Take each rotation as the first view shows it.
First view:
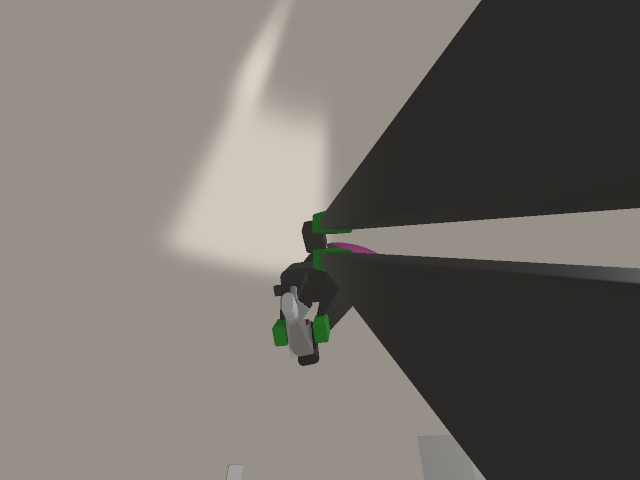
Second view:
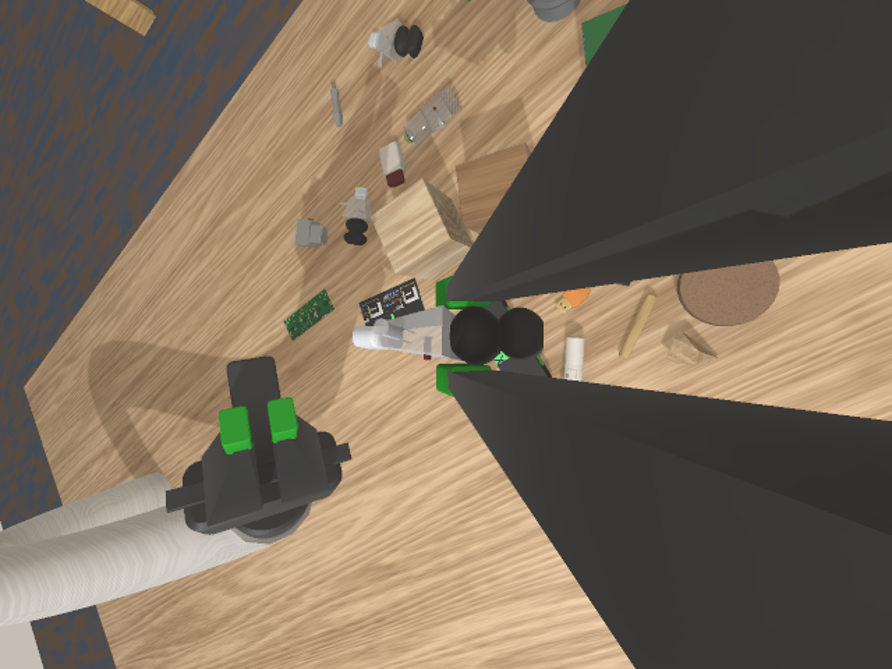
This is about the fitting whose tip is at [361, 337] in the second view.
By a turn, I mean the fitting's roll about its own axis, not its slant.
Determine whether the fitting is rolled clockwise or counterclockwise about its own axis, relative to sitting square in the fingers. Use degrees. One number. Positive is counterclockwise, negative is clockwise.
7
